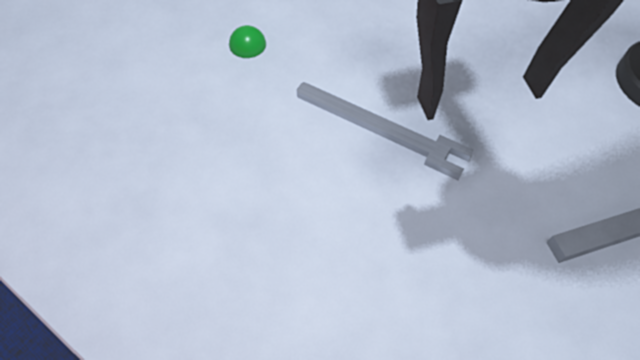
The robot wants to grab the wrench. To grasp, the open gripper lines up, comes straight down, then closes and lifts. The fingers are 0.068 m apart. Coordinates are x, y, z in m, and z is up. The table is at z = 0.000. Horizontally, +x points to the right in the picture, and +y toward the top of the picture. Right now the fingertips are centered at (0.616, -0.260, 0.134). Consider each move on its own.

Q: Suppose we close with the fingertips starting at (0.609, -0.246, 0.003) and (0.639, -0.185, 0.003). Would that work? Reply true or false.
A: true

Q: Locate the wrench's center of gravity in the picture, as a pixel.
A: (386, 128)

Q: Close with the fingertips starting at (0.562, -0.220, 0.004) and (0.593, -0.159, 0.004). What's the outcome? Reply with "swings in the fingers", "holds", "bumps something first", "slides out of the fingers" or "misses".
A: holds

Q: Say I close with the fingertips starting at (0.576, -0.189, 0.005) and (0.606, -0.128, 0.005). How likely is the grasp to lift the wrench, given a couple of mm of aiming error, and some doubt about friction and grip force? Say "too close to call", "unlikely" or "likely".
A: unlikely

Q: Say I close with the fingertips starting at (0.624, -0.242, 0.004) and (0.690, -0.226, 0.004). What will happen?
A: A finger catches its edge, and pushes it aside.

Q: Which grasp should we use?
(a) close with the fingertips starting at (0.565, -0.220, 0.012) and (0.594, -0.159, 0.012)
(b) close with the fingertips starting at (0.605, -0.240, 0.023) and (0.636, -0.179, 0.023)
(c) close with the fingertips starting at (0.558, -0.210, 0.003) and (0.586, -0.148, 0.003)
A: (c)

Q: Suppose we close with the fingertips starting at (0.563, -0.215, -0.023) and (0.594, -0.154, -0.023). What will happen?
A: A finger hits the table on the way in.
